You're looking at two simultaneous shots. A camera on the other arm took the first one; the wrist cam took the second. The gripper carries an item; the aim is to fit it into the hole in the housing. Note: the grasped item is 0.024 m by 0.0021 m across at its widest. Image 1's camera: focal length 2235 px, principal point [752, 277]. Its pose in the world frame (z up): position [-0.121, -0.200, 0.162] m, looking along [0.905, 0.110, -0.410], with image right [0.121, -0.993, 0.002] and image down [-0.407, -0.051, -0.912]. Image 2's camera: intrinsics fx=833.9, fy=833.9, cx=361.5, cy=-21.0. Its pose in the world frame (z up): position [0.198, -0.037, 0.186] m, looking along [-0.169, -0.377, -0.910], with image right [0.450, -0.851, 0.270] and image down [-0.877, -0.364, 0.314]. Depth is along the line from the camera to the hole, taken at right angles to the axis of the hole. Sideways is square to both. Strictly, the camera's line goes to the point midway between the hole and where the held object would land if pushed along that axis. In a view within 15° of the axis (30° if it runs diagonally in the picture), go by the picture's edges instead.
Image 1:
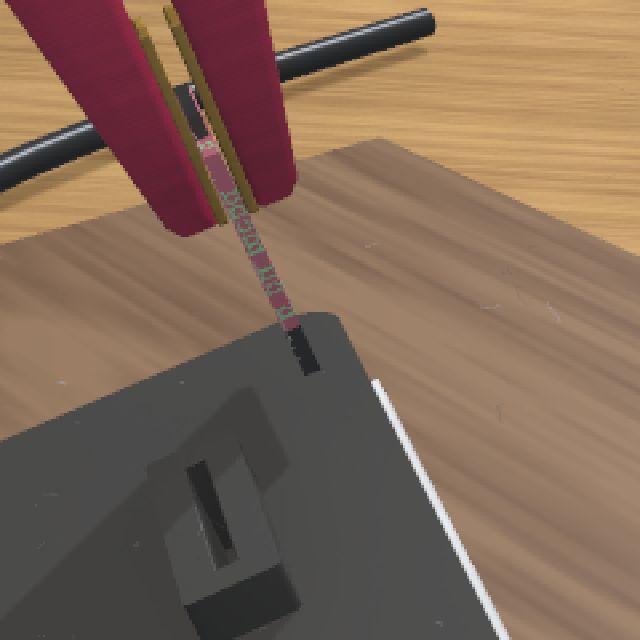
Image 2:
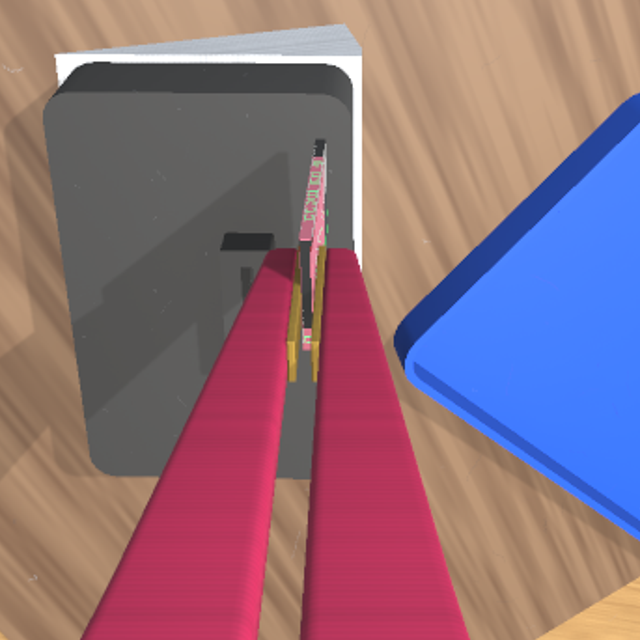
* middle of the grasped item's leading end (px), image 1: [294, 332]
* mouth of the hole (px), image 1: [209, 511]
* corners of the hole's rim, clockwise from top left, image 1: [184, 467], [203, 458], [236, 559], [215, 569]
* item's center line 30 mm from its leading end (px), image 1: [200, 132]
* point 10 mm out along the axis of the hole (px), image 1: [175, 441]
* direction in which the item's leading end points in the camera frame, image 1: [0.27, 0.81, 0.51]
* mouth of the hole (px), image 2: [248, 313]
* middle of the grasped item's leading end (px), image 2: [321, 188]
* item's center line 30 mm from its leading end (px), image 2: [307, 288]
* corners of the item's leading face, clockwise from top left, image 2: [315, 138], [325, 138], [327, 236], [317, 236]
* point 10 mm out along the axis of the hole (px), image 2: [241, 346]
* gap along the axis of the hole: 0.5 mm
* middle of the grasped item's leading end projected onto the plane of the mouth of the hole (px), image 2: [321, 187]
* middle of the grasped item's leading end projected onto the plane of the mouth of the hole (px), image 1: [296, 335]

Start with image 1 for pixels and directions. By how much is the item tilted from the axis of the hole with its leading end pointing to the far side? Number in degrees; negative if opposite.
1

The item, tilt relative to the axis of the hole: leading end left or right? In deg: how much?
right, 1°

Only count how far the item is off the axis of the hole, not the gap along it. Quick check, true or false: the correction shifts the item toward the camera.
True

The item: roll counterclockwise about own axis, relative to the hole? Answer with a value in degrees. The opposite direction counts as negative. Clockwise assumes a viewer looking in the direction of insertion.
0
